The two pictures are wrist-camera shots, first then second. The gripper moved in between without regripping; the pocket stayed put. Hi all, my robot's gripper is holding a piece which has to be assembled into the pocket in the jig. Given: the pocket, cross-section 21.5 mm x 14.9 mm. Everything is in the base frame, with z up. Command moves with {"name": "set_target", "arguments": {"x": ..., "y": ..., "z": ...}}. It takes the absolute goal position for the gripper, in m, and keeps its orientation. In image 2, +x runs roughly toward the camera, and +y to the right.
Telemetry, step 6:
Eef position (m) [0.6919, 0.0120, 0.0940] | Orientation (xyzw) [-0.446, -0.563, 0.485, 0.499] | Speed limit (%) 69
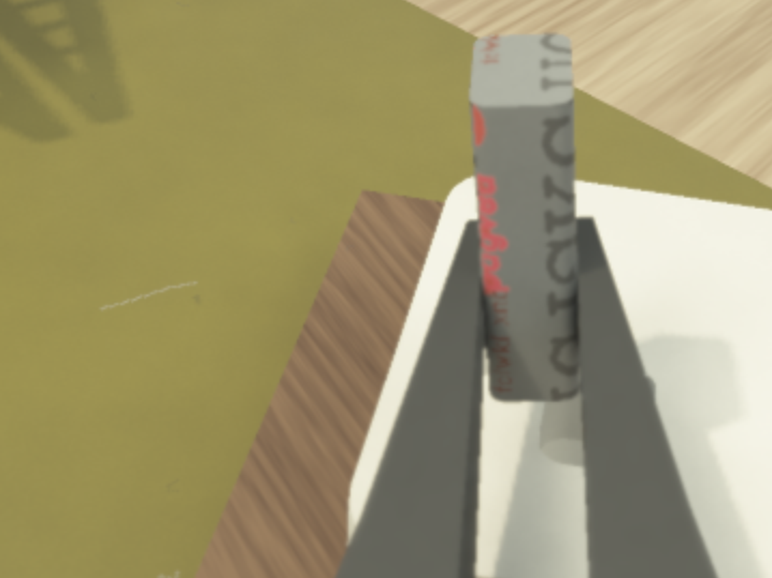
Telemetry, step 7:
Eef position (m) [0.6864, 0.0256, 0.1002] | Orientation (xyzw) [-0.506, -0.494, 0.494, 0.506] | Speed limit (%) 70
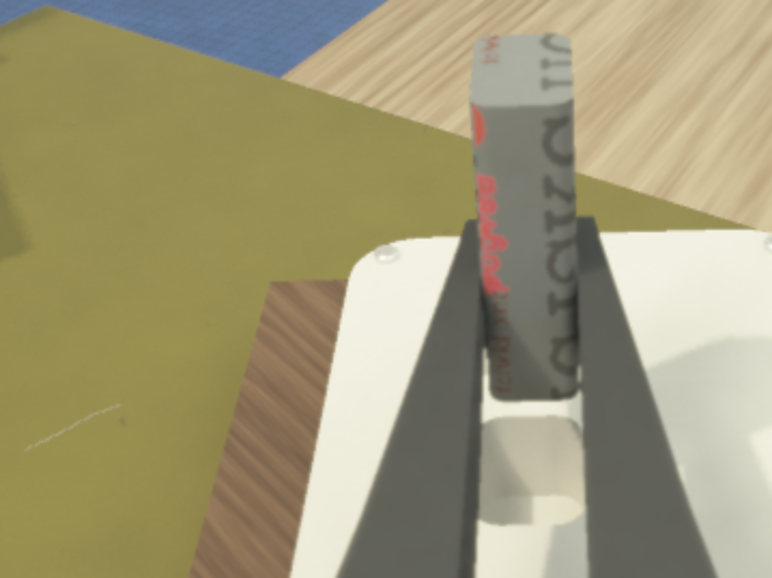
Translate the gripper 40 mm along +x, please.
{"name": "set_target", "arguments": {"x": 0.7264, "y": 0.0256, "z": 0.1002}}

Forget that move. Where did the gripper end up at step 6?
[0.6919, 0.0120, 0.0940]

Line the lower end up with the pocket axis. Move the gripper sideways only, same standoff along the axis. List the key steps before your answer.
Now at [0.6864, 0.0256, 0.1002]
Move by [0.0001, -0.0015, 0.0000]
x: 0.6864 + 0.0001 = 0.6865
y: 0.0256 - 0.0015 = 0.0241
z: 0.1002 + 0.0000 = 0.1002
=> {"name": "set_target", "arguments": {"x": 0.6865, "y": 0.0241, "z": 0.1002}}
